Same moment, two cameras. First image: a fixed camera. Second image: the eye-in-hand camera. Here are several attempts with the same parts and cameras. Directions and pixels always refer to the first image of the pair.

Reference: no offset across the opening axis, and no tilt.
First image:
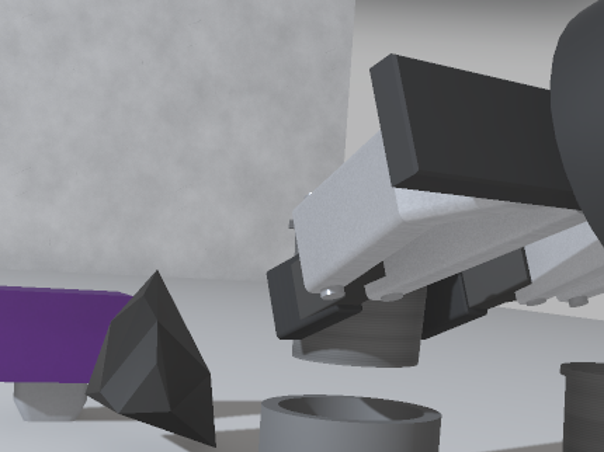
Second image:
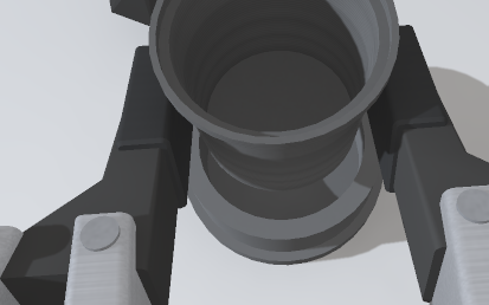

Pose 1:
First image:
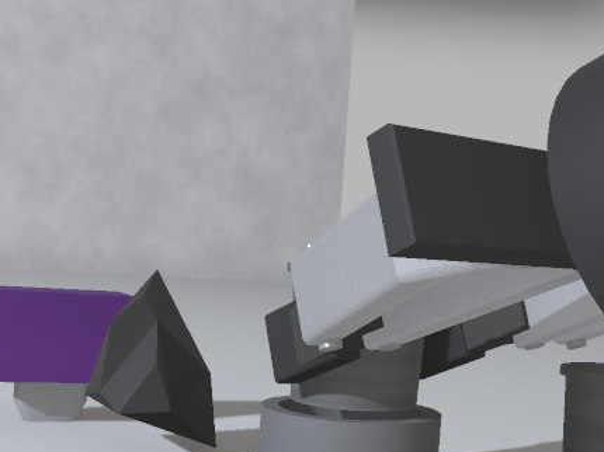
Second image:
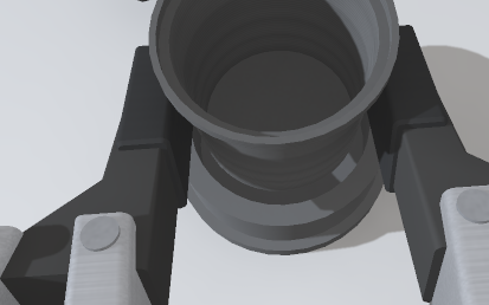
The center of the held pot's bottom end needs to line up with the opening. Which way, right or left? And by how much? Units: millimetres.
0.3 mm left
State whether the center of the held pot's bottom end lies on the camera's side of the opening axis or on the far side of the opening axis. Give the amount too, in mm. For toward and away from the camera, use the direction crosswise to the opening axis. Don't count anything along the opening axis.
0.4 mm to the camera's side
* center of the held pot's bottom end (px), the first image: (353, 401)
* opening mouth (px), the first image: (351, 408)
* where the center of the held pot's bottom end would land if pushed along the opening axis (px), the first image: (353, 408)

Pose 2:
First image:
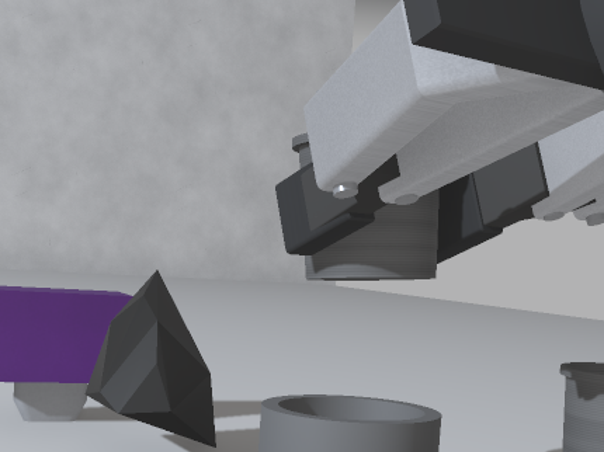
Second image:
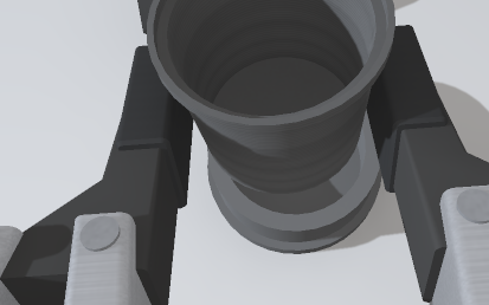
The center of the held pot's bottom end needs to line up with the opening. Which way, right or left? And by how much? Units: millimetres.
2.3 mm left
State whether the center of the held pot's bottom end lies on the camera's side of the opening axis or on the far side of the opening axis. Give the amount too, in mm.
6.7 mm to the camera's side
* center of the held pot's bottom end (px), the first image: (371, 278)
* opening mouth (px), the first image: (351, 408)
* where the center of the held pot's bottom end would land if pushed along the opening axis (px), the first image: (361, 413)

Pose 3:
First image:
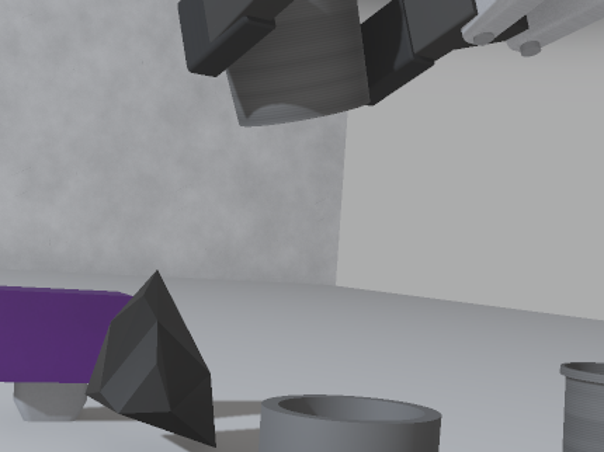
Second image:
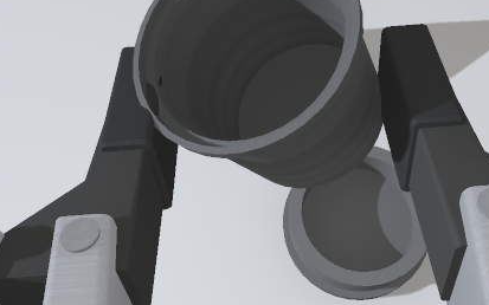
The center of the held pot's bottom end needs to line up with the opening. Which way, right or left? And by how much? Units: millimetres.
15.4 mm right
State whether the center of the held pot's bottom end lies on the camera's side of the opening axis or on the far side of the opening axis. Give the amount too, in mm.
7.1 mm to the camera's side
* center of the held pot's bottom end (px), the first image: (304, 112)
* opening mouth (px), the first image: (351, 408)
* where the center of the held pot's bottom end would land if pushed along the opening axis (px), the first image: (285, 408)
